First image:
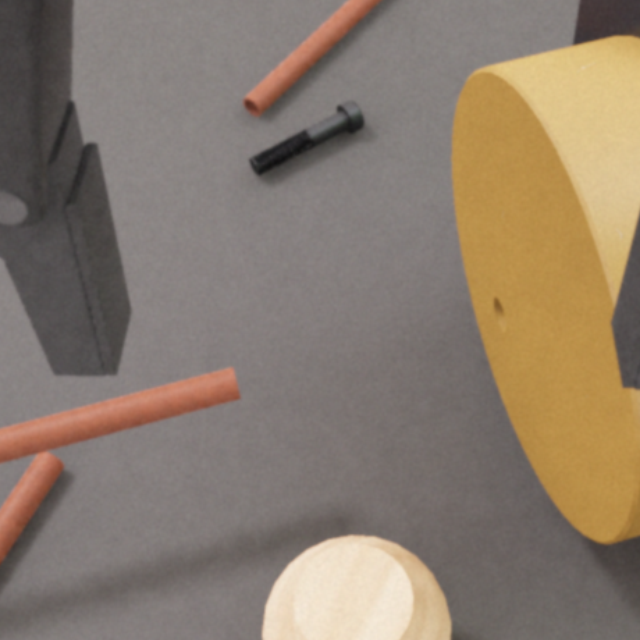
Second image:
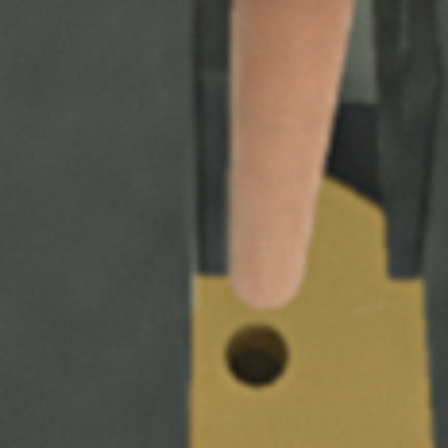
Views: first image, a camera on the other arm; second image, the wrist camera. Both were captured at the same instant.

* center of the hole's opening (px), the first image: [499, 314]
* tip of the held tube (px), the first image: [236, 383]
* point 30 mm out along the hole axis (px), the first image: [369, 349]
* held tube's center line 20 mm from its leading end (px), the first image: [144, 407]
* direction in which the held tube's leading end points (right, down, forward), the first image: [0.96, -0.25, 0.12]
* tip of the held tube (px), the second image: [265, 272]
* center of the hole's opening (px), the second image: [256, 355]
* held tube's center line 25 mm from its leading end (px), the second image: [270, 218]
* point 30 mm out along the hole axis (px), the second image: [260, 315]
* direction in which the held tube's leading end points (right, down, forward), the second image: [0.01, 0.39, 0.92]
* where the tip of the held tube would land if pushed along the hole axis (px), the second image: [256, 360]
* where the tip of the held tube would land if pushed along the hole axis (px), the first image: [500, 312]
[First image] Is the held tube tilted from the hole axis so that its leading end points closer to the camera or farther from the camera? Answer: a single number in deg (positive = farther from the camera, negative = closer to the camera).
0
